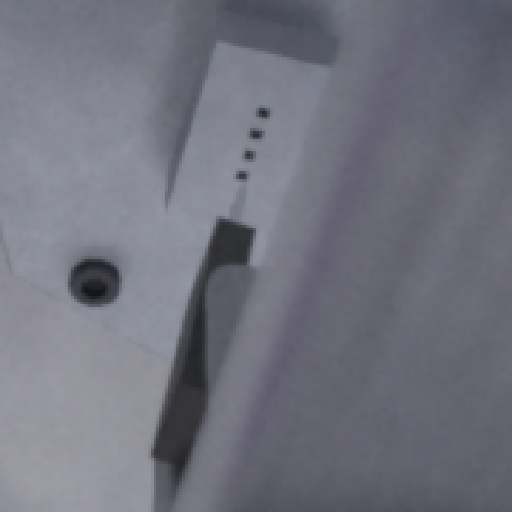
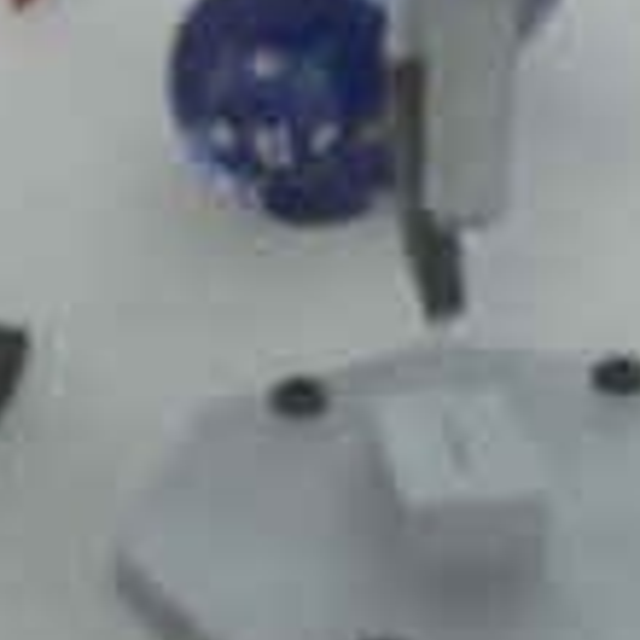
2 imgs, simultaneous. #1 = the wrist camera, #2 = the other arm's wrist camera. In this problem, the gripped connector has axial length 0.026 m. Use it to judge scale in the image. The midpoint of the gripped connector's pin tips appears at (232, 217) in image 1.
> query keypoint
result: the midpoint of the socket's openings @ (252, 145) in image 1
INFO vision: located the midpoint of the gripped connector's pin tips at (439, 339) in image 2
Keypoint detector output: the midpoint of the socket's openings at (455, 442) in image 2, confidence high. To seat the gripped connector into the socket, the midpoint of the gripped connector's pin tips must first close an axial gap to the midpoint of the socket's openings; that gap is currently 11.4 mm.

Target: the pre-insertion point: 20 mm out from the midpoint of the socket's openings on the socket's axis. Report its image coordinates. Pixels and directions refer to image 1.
(261, 262)
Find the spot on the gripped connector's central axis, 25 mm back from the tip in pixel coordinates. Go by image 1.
(186, 420)
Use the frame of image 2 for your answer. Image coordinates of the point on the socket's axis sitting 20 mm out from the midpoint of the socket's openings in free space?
(462, 242)
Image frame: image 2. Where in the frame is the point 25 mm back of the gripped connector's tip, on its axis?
(417, 98)
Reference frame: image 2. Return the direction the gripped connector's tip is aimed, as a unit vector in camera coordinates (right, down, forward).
[0.10, 0.73, 0.68]
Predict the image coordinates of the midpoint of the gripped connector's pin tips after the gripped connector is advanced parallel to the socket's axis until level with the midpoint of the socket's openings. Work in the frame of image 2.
(436, 452)
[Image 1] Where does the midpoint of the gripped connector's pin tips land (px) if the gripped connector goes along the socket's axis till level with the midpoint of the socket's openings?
(228, 154)
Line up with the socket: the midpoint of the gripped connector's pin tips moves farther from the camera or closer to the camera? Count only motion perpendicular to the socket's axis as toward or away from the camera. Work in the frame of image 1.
Closer
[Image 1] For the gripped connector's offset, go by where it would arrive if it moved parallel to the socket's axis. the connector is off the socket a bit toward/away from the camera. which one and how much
away, 0.8 mm
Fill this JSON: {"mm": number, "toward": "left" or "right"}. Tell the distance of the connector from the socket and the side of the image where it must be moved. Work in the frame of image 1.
{"mm": 2.5, "toward": "right"}
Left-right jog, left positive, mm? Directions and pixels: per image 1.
-2.5 mm
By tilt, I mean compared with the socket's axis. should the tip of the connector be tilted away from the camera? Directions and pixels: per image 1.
yes
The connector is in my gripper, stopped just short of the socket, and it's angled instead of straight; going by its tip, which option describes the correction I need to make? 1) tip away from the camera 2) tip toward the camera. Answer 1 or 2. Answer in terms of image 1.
1
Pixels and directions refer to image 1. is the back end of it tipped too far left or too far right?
left
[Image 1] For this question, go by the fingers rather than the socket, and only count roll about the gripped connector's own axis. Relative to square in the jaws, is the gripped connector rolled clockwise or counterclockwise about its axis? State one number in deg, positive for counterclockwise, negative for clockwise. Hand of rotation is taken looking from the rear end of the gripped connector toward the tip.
-1
